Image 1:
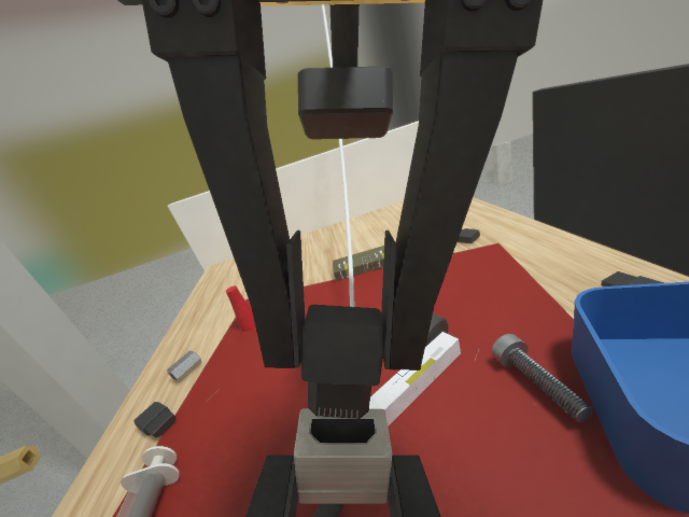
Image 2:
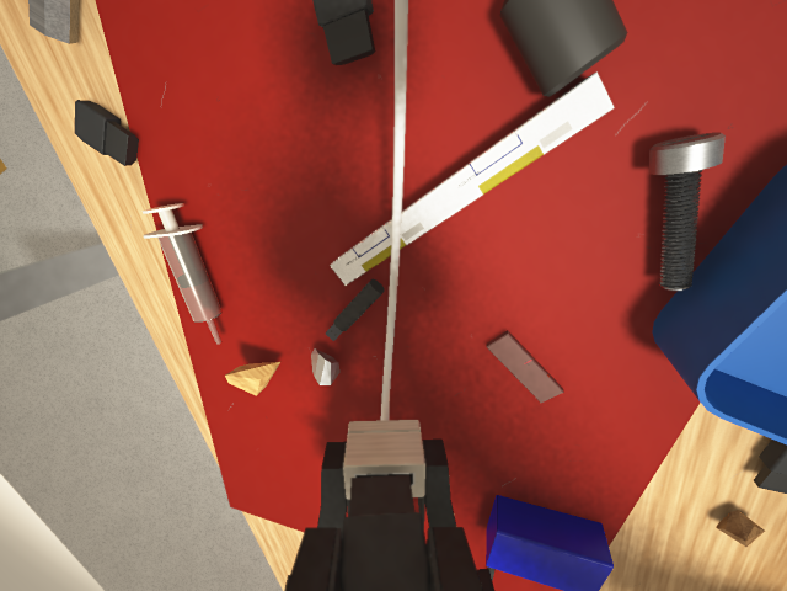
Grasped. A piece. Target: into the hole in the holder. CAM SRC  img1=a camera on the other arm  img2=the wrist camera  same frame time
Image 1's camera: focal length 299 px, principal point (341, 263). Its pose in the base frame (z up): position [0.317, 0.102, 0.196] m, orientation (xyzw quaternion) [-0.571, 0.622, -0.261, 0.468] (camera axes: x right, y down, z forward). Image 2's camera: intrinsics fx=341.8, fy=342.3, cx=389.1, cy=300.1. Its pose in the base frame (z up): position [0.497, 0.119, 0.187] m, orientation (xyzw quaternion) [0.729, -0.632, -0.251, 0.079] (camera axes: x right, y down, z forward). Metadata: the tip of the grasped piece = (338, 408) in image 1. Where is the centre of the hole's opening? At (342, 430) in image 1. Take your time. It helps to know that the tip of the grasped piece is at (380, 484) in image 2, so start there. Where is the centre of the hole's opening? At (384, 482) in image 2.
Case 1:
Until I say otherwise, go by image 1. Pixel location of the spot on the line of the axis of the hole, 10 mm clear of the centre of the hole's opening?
(342, 407)

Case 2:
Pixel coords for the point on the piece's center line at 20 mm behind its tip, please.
(341, 359)

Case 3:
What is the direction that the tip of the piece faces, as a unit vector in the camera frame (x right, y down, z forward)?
[-0.05, 0.93, 0.36]

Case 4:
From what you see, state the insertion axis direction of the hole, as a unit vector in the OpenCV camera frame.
[0.00, 0.92, 0.39]

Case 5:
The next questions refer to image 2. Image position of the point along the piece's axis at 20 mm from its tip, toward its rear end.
(383, 541)

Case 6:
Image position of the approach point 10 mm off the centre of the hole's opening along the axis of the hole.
(385, 508)

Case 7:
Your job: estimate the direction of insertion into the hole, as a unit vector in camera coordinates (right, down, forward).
[-0.02, -0.39, 0.92]

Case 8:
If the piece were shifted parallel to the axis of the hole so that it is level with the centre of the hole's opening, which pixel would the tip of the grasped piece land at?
(380, 473)

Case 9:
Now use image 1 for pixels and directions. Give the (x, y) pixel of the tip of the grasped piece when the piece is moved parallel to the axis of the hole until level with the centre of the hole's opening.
(338, 417)

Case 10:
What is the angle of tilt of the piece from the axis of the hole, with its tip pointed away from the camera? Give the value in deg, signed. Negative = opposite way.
-2

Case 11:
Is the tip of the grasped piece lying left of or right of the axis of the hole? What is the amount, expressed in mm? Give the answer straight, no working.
2 mm left

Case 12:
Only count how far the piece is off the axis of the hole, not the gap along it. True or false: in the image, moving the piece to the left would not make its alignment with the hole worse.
False

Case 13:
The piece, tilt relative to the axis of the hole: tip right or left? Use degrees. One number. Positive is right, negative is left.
-3

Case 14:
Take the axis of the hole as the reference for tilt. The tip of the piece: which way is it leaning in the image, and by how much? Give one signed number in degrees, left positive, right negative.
3°

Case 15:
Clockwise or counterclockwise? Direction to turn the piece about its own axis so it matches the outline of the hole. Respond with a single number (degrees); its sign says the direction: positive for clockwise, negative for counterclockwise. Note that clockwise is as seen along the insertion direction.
-2

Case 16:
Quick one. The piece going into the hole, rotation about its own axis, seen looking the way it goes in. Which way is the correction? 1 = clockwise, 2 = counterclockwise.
2

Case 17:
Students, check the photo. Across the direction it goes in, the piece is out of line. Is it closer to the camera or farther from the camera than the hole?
Farther

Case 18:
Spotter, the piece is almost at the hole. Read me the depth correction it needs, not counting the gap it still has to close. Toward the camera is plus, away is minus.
+5 mm

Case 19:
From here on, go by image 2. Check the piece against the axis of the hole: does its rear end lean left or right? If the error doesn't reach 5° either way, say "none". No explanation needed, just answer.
none

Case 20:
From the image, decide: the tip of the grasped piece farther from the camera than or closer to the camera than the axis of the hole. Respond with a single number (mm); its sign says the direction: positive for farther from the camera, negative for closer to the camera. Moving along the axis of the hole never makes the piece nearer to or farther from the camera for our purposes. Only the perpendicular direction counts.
-5

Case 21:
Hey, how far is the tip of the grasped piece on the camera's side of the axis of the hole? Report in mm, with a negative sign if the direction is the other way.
+5
